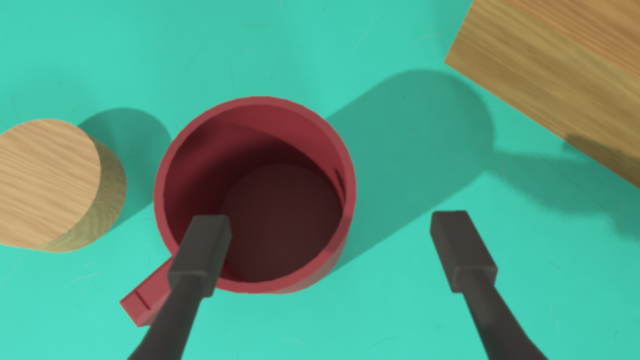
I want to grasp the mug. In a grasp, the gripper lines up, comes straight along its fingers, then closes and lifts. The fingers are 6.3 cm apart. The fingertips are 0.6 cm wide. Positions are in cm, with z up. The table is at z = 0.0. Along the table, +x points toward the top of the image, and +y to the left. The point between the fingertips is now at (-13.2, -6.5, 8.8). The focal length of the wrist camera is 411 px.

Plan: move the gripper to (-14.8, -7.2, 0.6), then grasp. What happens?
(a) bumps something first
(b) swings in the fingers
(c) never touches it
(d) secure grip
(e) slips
a

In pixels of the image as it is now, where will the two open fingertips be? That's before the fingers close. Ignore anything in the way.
(281, 284) and (408, 282)
